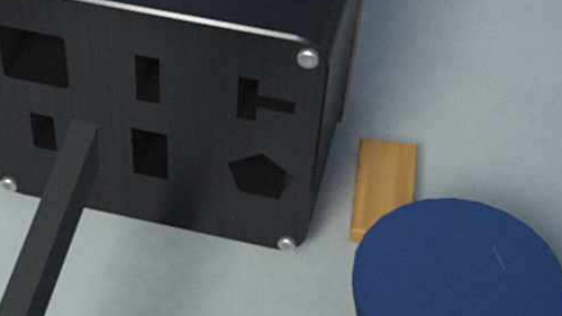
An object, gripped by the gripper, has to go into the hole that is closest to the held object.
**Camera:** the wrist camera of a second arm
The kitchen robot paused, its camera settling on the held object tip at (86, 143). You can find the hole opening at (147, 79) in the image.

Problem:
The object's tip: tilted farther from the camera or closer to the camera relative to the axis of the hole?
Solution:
Closer

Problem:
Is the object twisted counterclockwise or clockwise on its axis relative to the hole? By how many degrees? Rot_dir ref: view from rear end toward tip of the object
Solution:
Clockwise, 3°

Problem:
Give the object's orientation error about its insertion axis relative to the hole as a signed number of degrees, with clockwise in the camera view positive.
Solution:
3°

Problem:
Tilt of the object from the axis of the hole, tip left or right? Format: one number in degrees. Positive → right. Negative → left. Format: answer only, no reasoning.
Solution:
-2

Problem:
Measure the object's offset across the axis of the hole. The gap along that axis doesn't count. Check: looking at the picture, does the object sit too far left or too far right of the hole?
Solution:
Too far left

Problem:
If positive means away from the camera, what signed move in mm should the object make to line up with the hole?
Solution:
+1.8 mm

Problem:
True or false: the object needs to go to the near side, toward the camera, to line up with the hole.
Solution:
False
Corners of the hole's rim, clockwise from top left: (134, 54), (159, 58), (160, 104), (136, 99)
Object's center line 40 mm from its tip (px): (37, 271)
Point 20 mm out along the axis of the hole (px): (125, 132)
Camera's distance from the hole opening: 32.5 cm
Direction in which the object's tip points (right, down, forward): [0.25, -0.80, 0.55]
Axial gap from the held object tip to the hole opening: 29.9 mm
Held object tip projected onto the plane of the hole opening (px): (121, 63)
